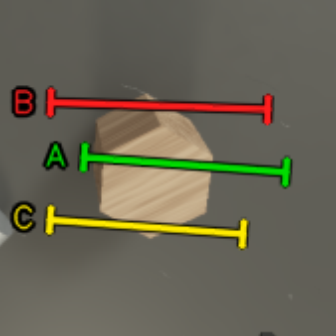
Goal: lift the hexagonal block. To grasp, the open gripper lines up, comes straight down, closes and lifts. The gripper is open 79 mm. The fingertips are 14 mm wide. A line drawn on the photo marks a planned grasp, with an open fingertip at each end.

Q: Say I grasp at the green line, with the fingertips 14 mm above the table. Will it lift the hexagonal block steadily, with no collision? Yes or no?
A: Yes
